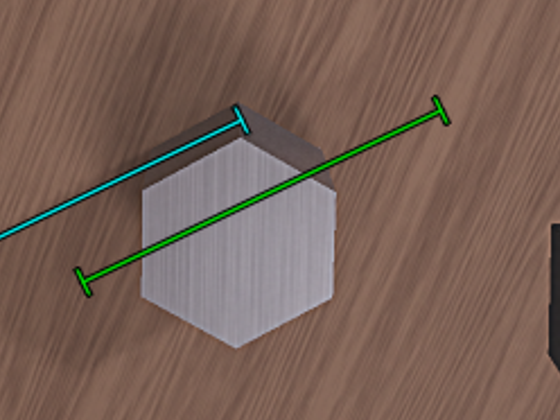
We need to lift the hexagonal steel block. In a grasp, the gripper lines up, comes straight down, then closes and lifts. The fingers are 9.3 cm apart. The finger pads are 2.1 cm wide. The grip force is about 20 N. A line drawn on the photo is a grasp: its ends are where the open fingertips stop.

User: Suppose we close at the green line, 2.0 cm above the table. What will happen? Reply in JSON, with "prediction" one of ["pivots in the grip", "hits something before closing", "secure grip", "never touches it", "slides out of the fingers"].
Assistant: {"prediction": "secure grip"}
